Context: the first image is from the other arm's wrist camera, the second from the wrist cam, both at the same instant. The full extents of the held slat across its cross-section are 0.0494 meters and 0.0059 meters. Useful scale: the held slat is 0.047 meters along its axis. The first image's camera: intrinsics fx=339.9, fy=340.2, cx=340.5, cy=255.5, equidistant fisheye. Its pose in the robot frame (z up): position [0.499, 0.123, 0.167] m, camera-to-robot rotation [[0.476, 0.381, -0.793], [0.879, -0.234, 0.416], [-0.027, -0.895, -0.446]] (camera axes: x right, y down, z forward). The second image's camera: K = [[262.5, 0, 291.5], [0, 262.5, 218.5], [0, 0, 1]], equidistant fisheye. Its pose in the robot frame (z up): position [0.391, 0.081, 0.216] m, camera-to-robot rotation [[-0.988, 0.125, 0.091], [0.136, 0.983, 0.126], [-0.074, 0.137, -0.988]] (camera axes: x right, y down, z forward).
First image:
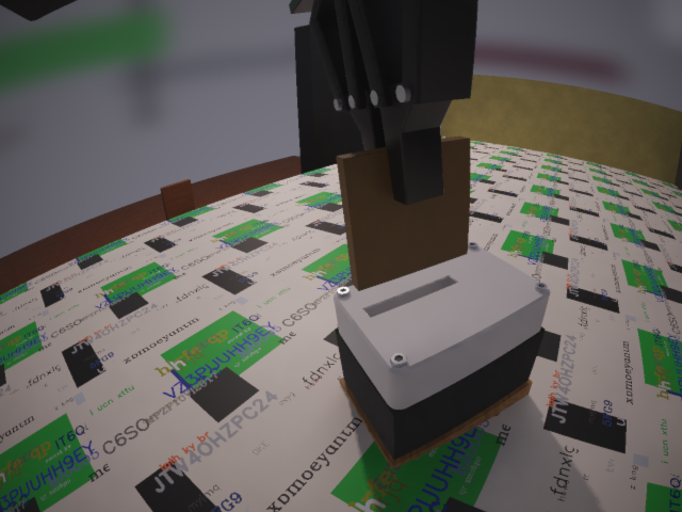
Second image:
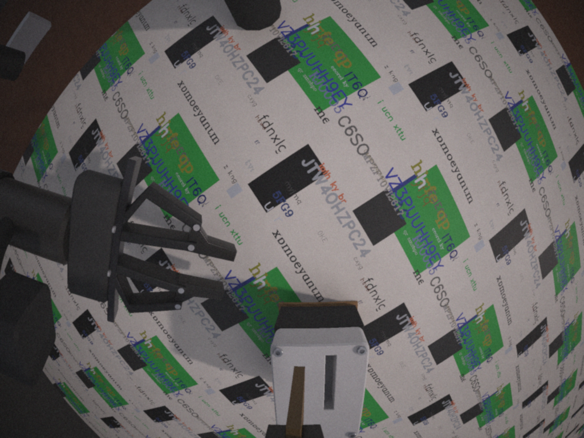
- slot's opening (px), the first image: (413, 294)
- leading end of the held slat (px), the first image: (413, 268)
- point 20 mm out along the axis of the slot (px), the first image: (412, 259)
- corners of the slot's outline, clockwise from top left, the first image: (363, 308), (449, 275), (457, 281), (370, 316)
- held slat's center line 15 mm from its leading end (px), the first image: (412, 233)
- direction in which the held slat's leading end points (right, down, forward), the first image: [0.12, 0.87, 0.48]
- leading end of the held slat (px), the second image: (299, 398)
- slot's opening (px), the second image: (329, 384)
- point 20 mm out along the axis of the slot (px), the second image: (331, 403)
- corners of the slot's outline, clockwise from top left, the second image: (325, 355), (336, 355), (333, 409), (323, 409)
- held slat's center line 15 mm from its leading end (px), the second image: (297, 415)
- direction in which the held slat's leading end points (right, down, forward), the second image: [0.08, -0.04, 1.00]
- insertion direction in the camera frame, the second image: [0.08, -0.04, 1.00]
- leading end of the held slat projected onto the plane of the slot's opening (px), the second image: (301, 371)
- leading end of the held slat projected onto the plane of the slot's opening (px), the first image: (413, 325)

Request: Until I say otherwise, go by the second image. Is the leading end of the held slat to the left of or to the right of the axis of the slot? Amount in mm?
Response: 19.2 mm left

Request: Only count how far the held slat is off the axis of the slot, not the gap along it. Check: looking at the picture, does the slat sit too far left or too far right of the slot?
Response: Too far left

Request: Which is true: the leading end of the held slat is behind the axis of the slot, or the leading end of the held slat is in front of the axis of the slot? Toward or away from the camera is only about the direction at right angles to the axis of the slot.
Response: in front

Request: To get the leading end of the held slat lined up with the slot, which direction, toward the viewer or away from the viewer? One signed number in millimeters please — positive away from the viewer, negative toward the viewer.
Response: +12.4

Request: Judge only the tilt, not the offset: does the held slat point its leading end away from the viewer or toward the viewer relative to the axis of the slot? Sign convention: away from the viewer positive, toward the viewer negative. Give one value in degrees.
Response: 0
